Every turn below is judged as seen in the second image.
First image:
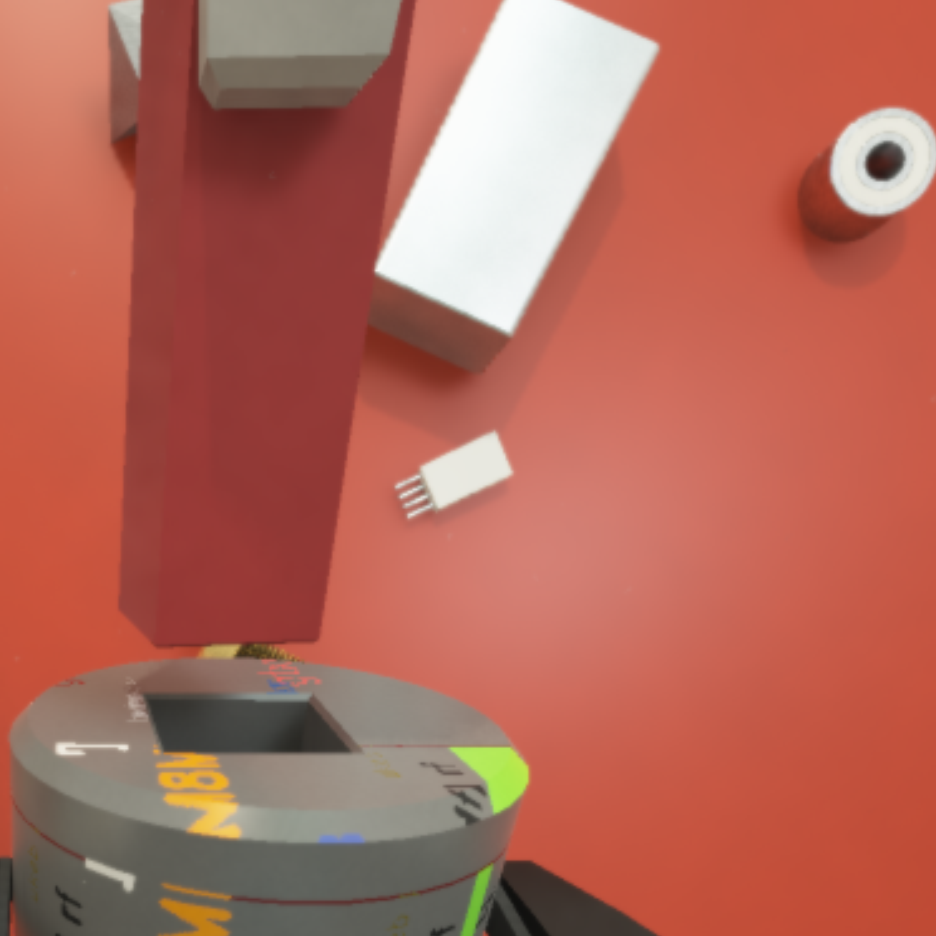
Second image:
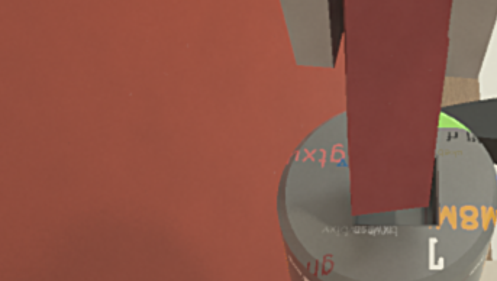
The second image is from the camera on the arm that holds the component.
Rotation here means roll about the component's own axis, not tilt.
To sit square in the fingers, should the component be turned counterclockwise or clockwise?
Clockwise
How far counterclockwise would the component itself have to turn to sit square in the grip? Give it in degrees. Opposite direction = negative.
-12
